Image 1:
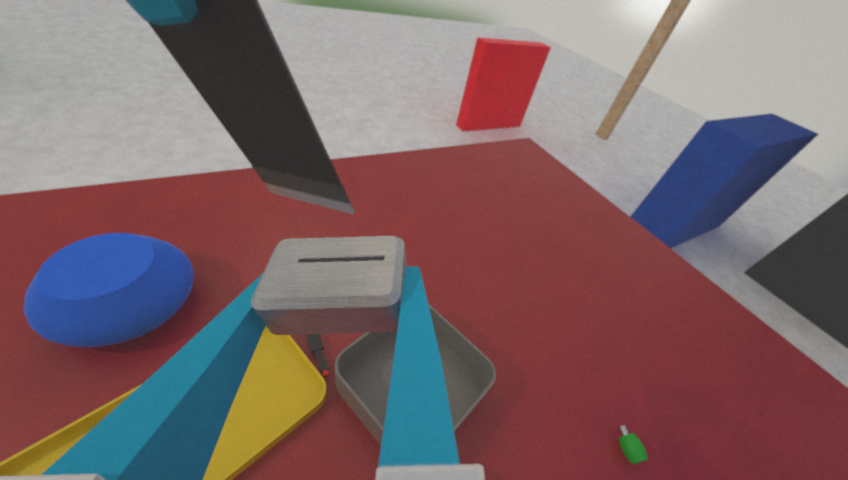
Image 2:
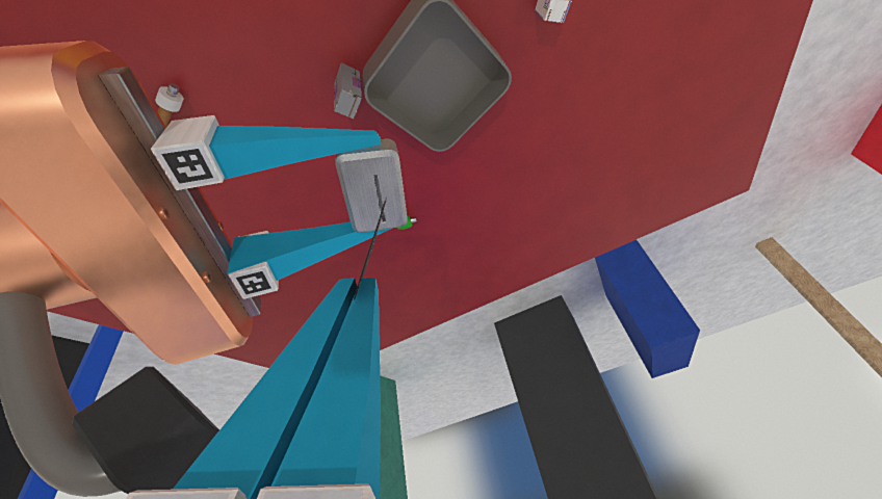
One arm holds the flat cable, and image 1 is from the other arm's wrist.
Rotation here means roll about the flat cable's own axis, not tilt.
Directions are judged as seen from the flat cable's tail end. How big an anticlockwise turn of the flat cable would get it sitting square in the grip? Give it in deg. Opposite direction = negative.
22

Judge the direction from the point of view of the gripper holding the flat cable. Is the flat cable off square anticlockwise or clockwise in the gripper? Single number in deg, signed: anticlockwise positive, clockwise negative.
-22

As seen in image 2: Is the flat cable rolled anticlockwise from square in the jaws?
No

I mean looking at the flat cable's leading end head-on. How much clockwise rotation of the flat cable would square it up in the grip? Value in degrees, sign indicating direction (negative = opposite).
22
